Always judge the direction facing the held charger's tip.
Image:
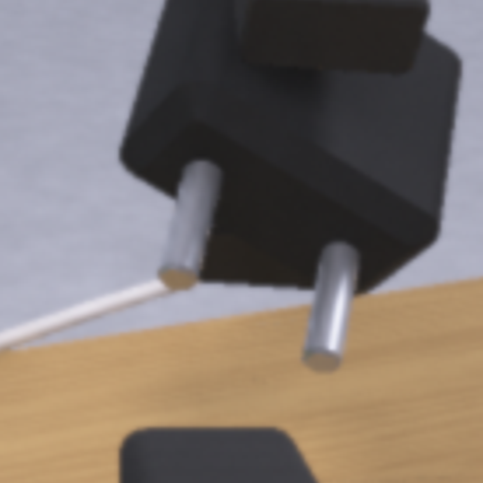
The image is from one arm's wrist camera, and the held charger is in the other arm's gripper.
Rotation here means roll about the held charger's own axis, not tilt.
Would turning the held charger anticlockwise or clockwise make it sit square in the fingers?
anticlockwise

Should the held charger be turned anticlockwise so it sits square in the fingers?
yes
